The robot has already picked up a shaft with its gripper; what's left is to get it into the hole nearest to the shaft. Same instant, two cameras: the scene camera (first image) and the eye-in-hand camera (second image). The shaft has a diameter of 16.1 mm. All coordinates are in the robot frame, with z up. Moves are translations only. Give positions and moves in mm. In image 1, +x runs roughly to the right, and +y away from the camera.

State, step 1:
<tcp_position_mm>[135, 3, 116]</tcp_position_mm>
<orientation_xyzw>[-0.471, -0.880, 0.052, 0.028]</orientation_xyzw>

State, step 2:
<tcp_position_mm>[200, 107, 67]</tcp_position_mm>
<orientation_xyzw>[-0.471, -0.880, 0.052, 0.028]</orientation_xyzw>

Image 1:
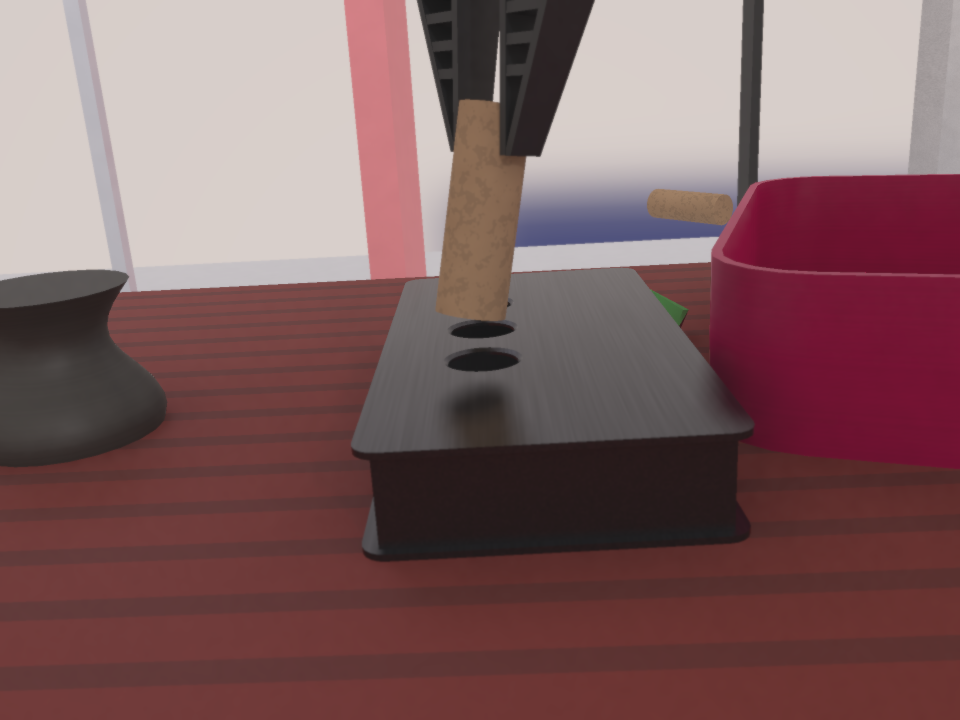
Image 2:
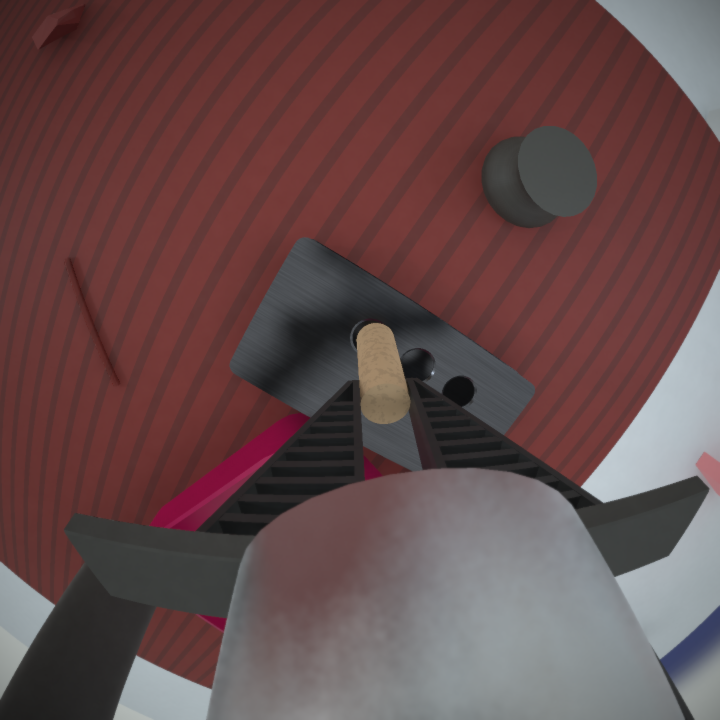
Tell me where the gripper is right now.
[200, 107, 67]
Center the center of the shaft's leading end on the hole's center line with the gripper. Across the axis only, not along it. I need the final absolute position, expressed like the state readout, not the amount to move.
[202, 106, 67]
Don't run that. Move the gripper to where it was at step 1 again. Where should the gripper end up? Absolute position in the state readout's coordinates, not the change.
[135, 3, 116]
